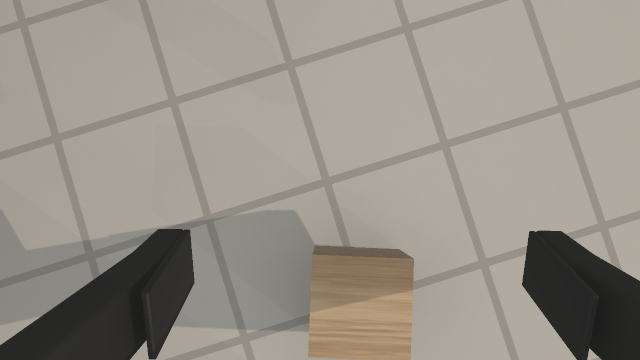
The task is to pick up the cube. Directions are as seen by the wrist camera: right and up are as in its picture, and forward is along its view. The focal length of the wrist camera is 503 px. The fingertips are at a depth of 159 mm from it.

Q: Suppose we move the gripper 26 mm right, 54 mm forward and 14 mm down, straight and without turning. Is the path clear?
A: No.
